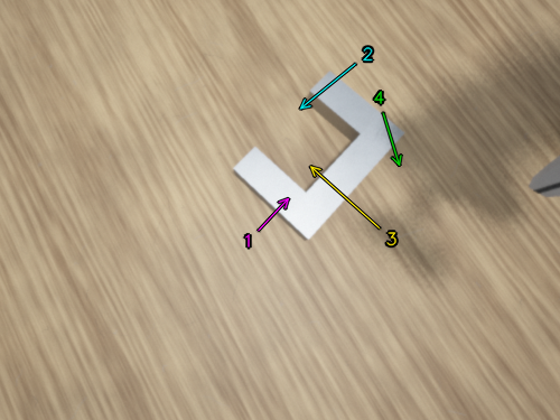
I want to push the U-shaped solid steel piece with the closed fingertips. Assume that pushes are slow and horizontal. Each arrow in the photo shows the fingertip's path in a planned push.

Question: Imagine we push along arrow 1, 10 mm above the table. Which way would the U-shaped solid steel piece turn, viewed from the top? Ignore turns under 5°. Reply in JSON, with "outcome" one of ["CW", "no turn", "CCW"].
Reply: {"outcome": "no turn"}
